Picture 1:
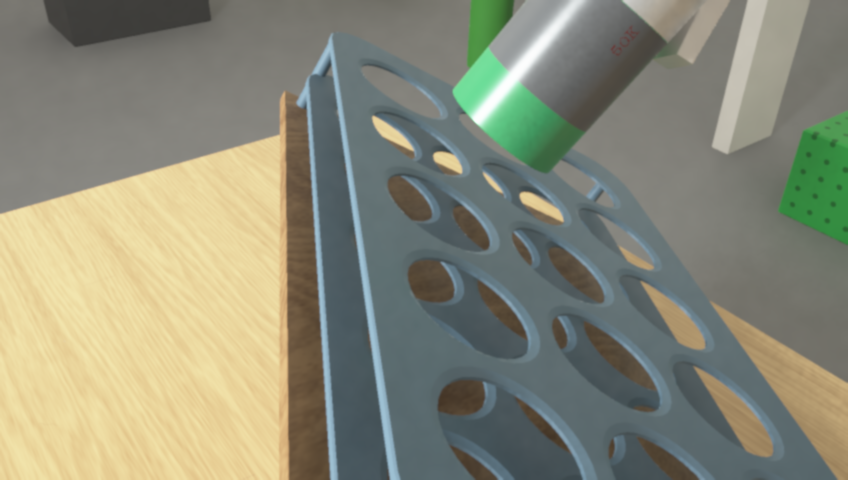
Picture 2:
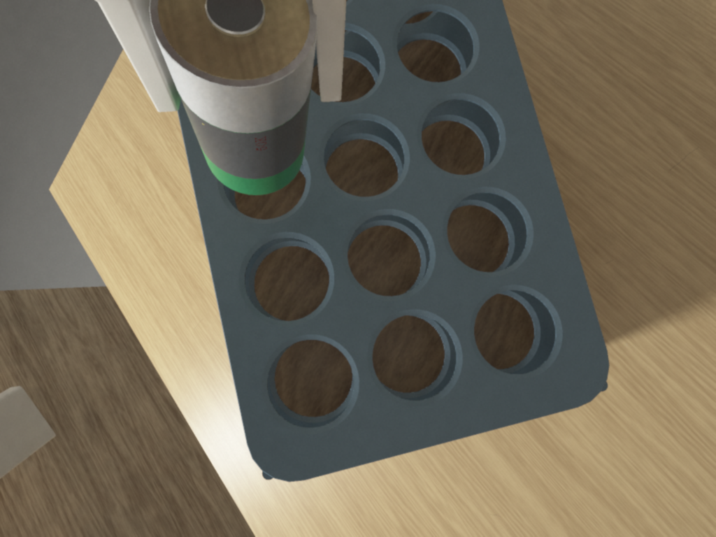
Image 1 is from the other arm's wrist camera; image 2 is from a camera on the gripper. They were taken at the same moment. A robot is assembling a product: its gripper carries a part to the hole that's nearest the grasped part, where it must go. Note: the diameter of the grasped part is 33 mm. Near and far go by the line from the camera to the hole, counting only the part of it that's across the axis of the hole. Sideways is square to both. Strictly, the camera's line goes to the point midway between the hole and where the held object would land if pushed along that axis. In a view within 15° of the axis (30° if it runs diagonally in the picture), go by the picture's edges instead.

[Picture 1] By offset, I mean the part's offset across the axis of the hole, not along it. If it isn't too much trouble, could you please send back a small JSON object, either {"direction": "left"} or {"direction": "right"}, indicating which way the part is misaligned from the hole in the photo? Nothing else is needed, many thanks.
{"direction": "right"}
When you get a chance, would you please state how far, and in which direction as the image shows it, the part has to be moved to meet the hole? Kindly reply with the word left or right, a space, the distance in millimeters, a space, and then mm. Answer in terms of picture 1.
left 1.4 mm
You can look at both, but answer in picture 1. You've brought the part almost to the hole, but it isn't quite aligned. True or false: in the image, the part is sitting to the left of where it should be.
False
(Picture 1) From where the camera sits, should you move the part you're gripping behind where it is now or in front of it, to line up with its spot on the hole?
In front
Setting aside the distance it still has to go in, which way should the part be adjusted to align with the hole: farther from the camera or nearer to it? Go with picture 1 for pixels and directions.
Nearer
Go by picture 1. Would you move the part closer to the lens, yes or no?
Yes
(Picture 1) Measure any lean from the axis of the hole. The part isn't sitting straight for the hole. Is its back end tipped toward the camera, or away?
Away
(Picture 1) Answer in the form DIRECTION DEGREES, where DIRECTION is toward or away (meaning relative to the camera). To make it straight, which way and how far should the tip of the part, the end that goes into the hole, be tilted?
away 5
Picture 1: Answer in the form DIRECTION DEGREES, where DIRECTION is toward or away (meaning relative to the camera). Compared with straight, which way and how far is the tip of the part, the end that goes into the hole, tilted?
toward 5
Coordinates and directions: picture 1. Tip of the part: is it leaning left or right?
Left.
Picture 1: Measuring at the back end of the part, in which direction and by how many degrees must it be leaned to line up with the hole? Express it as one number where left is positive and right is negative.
+7°
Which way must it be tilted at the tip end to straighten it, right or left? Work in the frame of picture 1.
right
